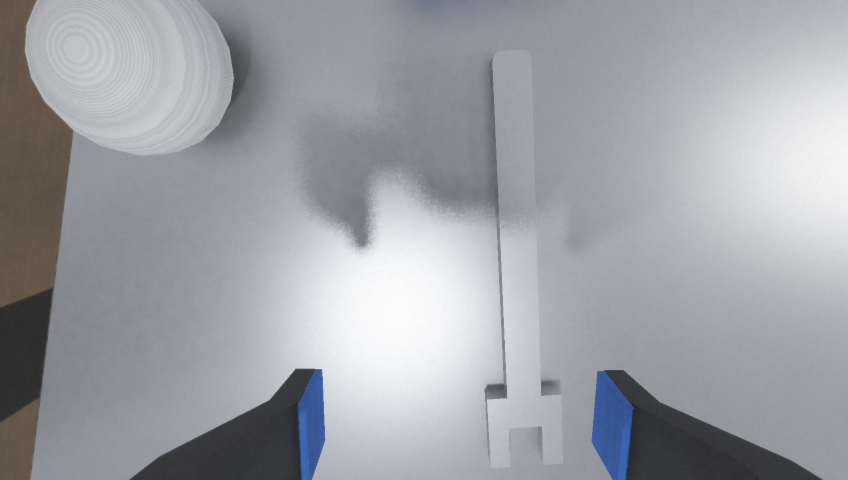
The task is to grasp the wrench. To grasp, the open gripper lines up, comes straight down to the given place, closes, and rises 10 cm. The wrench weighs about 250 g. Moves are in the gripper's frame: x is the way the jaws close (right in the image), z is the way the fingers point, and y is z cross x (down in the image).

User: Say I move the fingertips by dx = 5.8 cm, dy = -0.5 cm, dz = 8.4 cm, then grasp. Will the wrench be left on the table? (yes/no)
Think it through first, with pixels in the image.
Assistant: Open fingertips: (490, 296) and (657, 297)
Their height above the table: 0.5 cm
Way in: clear.
The fingers overlap it by 0.4 cm from their tips.
Width at the pads: 1.5 cm
Once gripped, the pads press on it head-on.
Weight: about 250 g
Center of mass: (518, 292), 0.2 cm horizontally from the middle of where it's gripped
The pads can hold that.
Answer: no

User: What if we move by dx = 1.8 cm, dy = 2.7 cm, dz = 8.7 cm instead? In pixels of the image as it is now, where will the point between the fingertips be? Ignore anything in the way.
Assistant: (482, 358)

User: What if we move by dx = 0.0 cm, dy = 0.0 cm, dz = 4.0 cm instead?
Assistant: (451, 346)

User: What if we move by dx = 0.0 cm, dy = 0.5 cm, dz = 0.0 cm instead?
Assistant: (456, 420)
